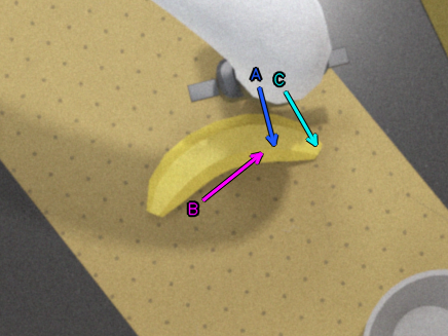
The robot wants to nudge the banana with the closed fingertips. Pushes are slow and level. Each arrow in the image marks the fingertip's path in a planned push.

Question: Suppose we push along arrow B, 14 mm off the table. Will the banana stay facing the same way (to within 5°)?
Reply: No.
